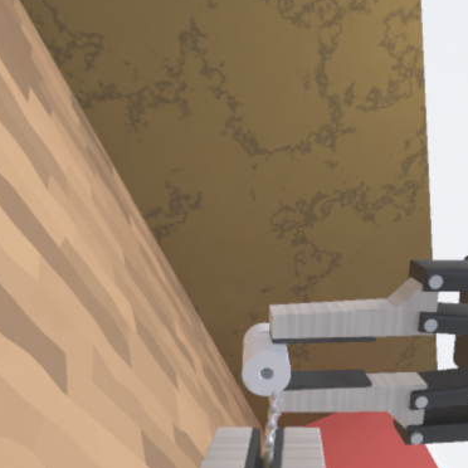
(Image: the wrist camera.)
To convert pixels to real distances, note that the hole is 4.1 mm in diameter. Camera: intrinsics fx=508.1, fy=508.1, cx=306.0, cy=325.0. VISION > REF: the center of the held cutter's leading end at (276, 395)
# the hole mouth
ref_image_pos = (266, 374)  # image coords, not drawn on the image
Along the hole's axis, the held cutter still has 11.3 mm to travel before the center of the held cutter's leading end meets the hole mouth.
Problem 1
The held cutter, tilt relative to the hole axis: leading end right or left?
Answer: Right
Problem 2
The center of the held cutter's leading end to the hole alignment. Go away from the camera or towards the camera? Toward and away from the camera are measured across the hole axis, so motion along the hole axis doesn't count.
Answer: Towards
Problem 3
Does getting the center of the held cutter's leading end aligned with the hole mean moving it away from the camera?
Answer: No
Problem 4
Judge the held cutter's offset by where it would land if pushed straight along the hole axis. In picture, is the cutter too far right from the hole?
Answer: Yes
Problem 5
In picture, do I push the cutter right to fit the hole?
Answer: No
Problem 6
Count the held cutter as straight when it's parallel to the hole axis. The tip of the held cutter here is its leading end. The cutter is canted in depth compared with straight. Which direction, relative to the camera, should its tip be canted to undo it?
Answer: Toward the camera
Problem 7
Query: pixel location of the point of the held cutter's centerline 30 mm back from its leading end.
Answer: (270, 445)
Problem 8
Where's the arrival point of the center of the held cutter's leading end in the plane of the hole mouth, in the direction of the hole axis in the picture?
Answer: (275, 379)
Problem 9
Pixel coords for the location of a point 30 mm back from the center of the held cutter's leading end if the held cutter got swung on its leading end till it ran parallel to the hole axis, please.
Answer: (282, 450)
